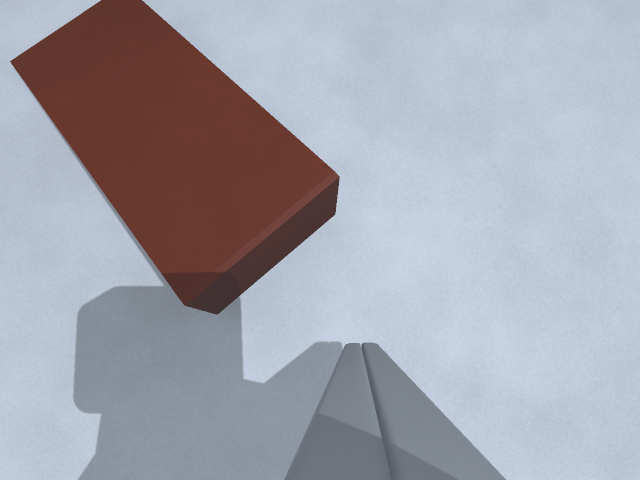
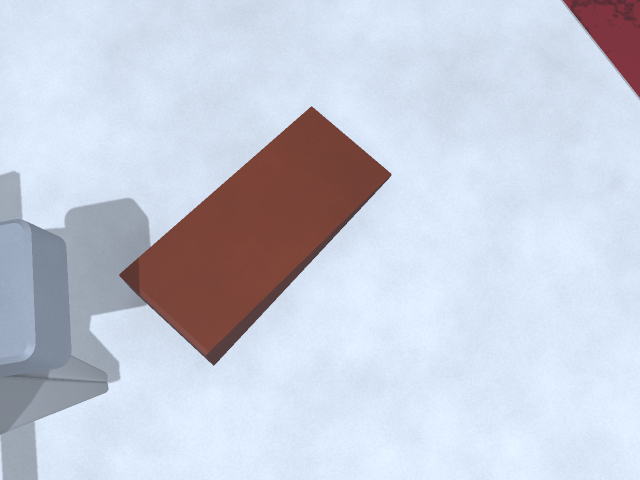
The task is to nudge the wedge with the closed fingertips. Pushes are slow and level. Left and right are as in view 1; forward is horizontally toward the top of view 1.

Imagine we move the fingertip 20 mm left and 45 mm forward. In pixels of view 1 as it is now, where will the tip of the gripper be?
(282, 178)

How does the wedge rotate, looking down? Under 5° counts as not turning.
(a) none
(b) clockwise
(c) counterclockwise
c

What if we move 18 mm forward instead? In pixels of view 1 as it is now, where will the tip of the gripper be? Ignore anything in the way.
(359, 278)
